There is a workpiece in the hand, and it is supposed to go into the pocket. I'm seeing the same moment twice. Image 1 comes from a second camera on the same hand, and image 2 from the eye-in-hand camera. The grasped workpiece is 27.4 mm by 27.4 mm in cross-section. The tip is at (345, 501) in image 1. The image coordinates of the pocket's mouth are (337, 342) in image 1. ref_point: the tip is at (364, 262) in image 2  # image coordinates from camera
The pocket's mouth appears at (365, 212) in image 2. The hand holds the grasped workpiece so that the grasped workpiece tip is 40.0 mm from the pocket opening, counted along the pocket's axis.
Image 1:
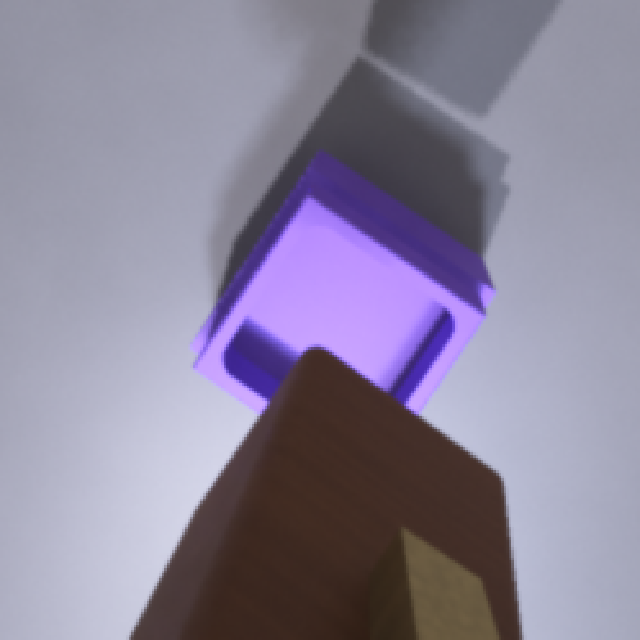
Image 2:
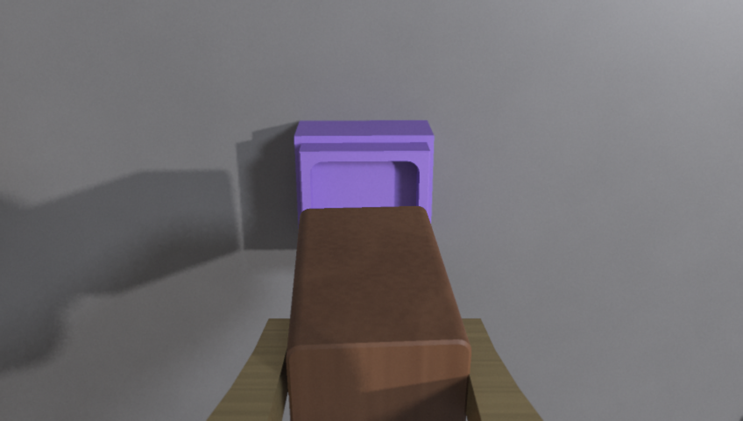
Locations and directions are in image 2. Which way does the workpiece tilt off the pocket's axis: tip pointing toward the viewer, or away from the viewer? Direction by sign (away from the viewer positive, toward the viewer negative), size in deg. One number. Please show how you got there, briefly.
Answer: If it were straight, the workpiece would be seen about 26° from end-on
It's seen about 30° from end-on
Its tail end leans 30 - 26 = 4° away from the viewer, so its tip points toward the viewer
So: -4

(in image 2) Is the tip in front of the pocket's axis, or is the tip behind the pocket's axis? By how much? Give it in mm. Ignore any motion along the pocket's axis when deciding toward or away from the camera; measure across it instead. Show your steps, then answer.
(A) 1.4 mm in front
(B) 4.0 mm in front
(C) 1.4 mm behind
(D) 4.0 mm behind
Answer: Image 2: tip at (364, 262), pocket at (365, 212)
Image 1: tip at (345, 501), pocket at (337, 342)
Let g be the gap along the axis, d the offset away from image 2's camera, and s the offset to the right in image 2
s ≈ -0.7 mm
In image 2 it looks 11.0 mm out along the axis: 0.37 g + 0.93 d = 11.0
In image 1 it looks 16.7 mm out along the axis: 0.4 g - 0.36 d + 0.84 s = 16.7
Solving: g = 39.7 mm, d = -4.0 mm
So: B

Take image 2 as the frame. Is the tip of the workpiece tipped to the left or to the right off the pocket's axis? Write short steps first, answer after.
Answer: Tip at (364, 262)
30 mm back along its center line: (372, 344)
If it were straight, that would be at (365, 335)
The difference has a component of 6.0 px to the right
At about 5.58 px/mm, that's 6.0 / 5.58 = 1.1 mm
Its tail end leans asin(1.1 / 30) = 2° that way, so its tip points to the left
So: Left

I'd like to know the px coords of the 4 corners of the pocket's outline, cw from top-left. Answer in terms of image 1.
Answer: (312, 216), (463, 319), (362, 467), (213, 364)

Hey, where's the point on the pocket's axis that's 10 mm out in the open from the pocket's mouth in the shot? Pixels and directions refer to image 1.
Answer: (333, 369)

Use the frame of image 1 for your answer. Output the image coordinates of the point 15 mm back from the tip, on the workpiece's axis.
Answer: (324, 598)

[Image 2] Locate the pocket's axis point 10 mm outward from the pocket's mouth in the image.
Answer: (365, 226)

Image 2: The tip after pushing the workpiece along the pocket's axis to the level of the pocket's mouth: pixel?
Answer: (362, 200)

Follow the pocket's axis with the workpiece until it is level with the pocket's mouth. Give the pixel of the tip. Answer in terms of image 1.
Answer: (359, 351)
